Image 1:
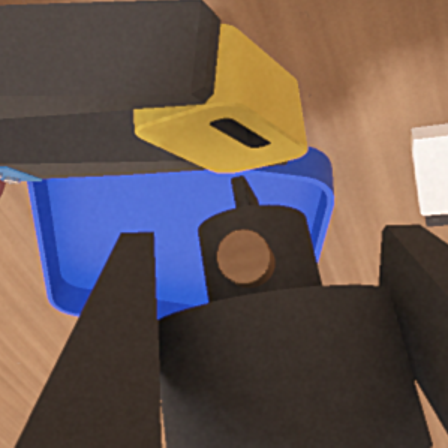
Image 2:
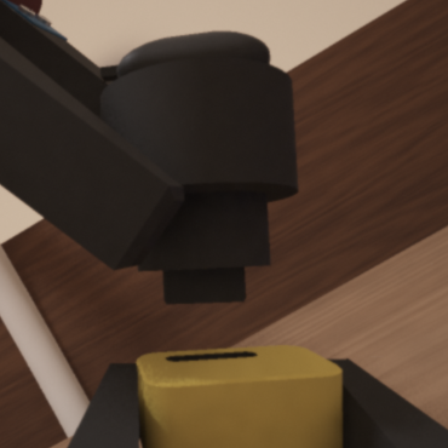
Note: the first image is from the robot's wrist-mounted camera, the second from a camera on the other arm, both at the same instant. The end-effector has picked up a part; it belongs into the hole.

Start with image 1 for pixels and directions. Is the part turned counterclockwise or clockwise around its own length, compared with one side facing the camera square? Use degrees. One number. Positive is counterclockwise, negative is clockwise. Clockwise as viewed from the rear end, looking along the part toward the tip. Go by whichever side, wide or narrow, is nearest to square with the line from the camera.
7

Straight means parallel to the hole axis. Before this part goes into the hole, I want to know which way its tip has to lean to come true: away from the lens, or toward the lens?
Toward the lens

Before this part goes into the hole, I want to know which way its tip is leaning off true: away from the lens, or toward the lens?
Away from the lens

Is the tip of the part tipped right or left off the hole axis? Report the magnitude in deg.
Left, 5 degrees

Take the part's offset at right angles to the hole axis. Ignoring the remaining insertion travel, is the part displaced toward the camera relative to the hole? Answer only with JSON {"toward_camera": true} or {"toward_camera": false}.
{"toward_camera": true}

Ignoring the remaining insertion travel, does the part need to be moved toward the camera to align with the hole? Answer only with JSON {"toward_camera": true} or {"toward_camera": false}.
{"toward_camera": false}

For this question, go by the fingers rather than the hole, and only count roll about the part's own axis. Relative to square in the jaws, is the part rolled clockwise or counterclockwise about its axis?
Counterclockwise

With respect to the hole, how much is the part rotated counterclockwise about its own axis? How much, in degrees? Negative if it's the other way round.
-17
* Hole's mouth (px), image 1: (241,134)
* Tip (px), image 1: (245,189)
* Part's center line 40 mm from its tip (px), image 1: (294,441)
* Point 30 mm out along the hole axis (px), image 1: (259,299)
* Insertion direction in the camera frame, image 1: [-0.04, -0.90, 0.43]
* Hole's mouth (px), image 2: (211,356)
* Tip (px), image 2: (204,302)
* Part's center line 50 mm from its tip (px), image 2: (192,61)
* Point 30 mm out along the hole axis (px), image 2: (207,209)
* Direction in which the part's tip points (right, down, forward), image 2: [0.04, 1.00, -0.04]
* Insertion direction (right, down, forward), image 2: [0.03, 1.00, 0.05]
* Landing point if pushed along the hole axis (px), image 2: (206,356)
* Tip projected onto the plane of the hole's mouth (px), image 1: (238,132)
